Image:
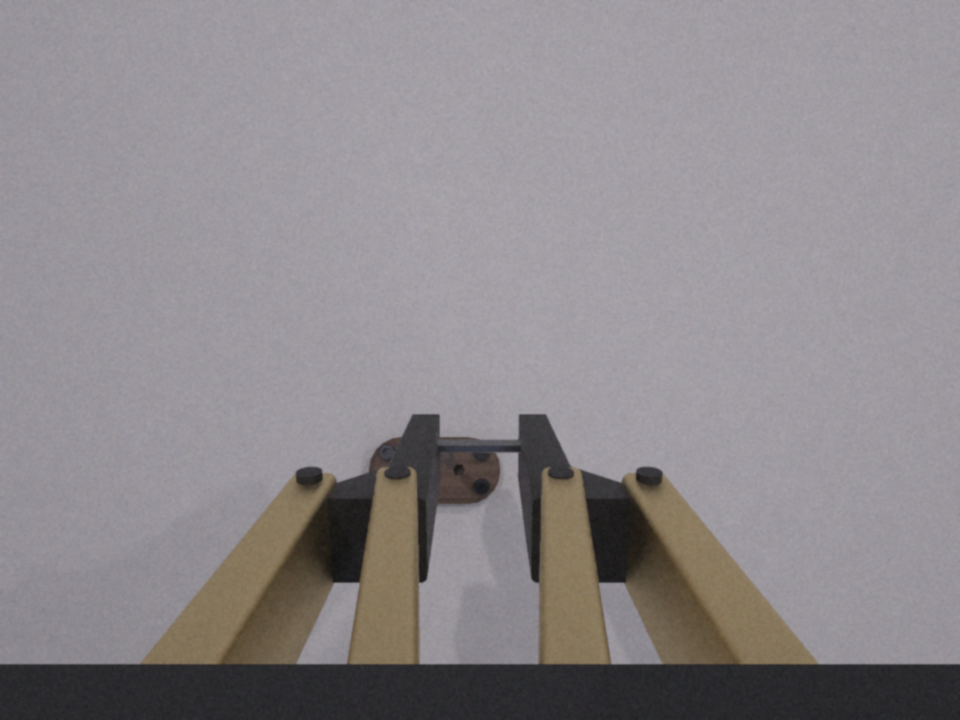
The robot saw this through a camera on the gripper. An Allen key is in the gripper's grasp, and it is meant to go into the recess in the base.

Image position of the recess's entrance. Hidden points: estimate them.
x=459, y=470

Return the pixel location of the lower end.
x=450, y=464

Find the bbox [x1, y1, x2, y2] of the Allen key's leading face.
[445, 460, 455, 469]

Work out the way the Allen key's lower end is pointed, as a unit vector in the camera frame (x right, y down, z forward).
[-0.01, 0.23, 0.97]

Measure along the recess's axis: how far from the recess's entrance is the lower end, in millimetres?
Can't tell exactly when looking along the axis: about 7 to 29 mm. A look from the side would help.

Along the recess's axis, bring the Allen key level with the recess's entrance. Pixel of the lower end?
x=451, y=467

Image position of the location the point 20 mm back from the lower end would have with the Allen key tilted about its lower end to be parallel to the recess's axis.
x=447, y=459

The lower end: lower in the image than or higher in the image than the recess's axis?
higher

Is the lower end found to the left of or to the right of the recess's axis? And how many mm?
left, 2.2 mm

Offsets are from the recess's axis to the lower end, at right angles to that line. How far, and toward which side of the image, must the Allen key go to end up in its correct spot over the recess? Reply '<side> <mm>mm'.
right 2.2mm

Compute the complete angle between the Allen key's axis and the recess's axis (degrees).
1.0 degrees
